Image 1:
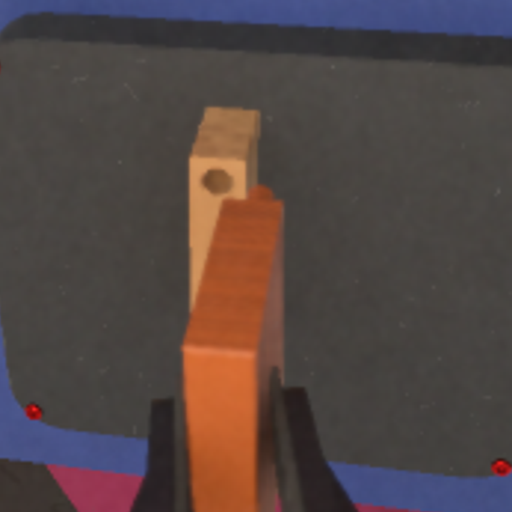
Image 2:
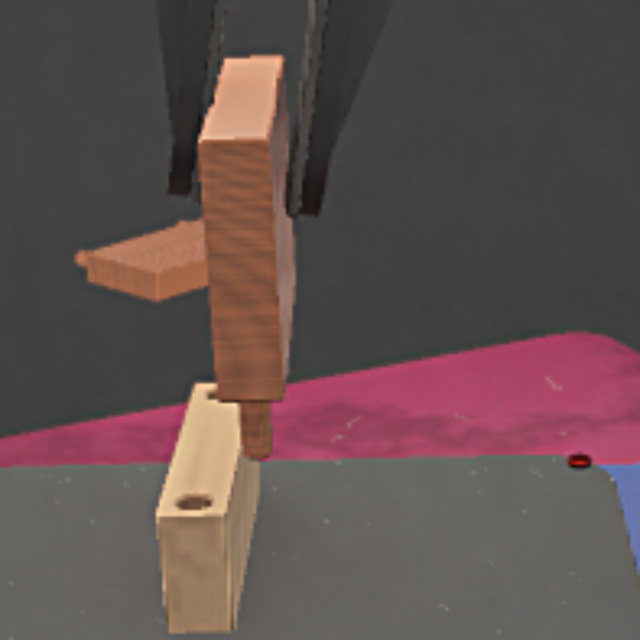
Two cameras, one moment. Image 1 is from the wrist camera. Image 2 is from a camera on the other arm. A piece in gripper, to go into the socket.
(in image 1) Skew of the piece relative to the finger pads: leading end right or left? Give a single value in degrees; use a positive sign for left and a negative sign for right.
-12
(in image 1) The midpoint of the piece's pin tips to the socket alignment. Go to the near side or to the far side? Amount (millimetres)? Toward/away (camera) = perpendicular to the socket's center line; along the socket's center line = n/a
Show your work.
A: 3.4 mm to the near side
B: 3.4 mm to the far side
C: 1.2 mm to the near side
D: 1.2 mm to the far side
Image 1: leading end at (261, 300), socket at (217, 285)
Image 2: leading end at (264, 401), socket at (208, 443)
Let g be the gap along the axis, d the offset away from image 1's camera, and s the offset to the right in image 1
s ≈ 8.2 mm
In image 1 it looks 0.7 mm out along the axis: 0.62 g + 0.79 d - 0.03 s = 0.7
In image 2 it looks 5.8 mm out along the axis: 0.93 g - 0.36 d - 0.11 s = 5.8
Solving: g = 5.9 mm, d = -3.4 mm
Answer: B
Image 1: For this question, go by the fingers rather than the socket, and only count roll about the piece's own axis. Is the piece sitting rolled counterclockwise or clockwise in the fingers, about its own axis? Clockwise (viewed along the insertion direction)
Clockwise
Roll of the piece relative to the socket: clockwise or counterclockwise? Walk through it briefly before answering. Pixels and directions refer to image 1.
Across its leading end, its midline runs from (249, 300) to (274, 301)
Matched to the socket, that would run from (249, 299) to (274, 302)
So it's rolled about 2° counterclockwise
Answer: Counterclockwise
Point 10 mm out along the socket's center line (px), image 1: (208, 320)
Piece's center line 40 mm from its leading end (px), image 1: (229, 479)
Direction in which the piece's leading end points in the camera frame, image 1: [0.17, -0.51, 0.84]
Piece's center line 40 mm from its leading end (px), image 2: (246, 129)
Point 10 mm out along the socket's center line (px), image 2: (203, 380)
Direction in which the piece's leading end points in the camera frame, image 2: [0.04, 0.87, 0.48]
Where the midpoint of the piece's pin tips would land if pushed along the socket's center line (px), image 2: (266, 437)
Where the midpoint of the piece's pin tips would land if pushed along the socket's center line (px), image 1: (265, 280)
